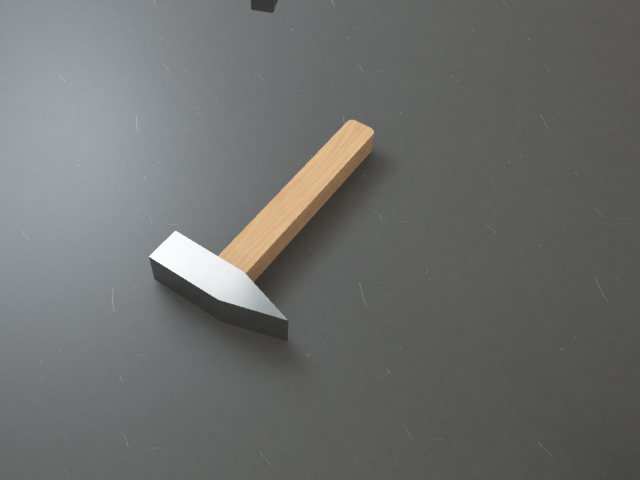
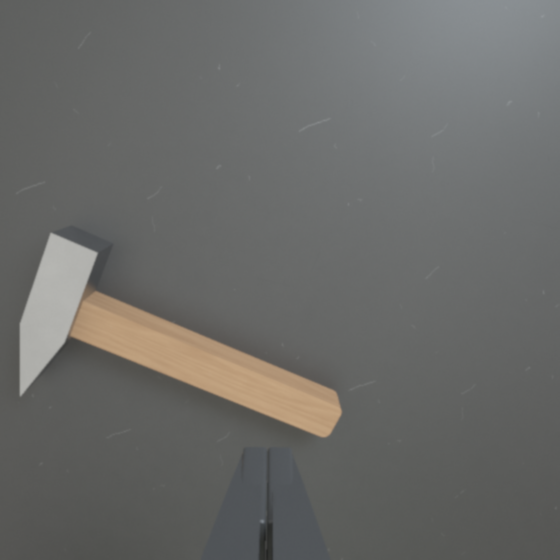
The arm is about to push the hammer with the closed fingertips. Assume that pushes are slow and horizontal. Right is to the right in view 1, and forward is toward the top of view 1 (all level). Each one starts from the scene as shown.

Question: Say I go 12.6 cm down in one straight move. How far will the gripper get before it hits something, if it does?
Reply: All the way

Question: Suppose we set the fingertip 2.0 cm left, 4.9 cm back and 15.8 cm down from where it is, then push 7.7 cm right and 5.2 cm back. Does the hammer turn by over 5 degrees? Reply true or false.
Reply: true

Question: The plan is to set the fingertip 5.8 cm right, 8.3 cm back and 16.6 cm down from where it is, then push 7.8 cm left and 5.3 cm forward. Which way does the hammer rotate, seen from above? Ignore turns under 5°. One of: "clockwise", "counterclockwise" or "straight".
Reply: counterclockwise

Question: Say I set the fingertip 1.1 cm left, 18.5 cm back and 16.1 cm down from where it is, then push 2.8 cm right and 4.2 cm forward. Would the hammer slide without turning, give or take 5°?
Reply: No

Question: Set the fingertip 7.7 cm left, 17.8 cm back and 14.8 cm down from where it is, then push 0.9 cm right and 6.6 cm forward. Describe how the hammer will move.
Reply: It slides, and turns clockwise by about 25° (seen from above).

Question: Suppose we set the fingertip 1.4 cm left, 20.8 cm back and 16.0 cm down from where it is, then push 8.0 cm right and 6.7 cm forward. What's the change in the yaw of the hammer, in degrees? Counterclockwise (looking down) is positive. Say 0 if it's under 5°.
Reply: 24

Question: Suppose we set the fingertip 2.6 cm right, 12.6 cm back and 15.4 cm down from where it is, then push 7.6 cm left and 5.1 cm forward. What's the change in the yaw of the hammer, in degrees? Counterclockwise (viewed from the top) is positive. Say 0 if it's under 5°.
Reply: 61

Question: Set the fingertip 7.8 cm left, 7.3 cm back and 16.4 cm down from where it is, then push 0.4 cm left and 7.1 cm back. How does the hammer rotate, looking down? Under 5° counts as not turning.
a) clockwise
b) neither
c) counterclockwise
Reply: c

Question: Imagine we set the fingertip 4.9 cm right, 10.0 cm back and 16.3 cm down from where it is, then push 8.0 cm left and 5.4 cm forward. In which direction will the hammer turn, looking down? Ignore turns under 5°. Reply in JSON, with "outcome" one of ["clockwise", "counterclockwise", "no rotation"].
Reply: {"outcome": "counterclockwise"}
